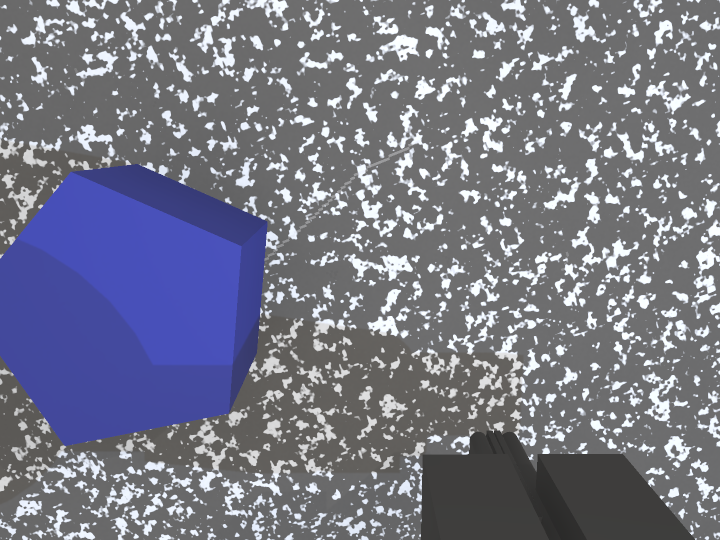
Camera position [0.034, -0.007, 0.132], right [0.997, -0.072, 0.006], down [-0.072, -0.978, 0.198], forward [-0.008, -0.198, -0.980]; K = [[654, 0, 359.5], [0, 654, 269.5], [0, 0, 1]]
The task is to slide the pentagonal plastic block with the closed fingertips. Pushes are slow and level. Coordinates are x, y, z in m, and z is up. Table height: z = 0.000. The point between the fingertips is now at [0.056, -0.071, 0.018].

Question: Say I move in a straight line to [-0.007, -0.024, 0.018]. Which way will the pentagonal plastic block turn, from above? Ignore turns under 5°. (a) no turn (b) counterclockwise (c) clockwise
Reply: b

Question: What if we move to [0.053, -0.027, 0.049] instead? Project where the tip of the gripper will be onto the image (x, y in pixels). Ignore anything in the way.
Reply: [511, 284]

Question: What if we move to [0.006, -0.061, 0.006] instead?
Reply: [236, 412]

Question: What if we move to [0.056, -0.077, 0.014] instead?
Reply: [489, 488]
